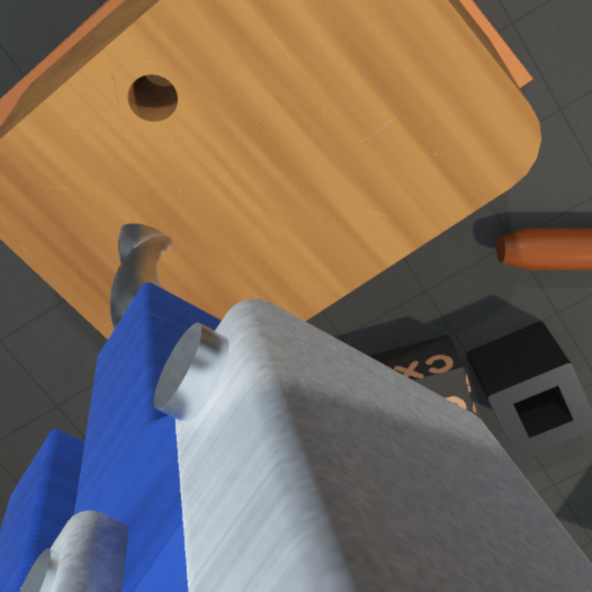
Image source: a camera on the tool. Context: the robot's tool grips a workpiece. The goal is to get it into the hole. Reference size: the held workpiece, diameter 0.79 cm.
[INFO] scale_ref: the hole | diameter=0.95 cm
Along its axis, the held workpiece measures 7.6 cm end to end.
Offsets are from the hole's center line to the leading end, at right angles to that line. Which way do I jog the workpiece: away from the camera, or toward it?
toward
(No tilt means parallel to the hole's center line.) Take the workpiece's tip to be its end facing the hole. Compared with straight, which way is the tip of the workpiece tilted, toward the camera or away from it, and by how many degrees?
Away from the camera, 11°
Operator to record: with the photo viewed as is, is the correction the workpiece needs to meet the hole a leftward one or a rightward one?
Leftward
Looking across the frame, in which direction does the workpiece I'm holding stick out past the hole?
To the right.
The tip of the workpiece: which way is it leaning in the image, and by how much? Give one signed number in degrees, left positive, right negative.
3°
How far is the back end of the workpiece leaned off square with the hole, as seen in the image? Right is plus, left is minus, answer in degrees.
3°
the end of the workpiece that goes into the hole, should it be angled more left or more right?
right
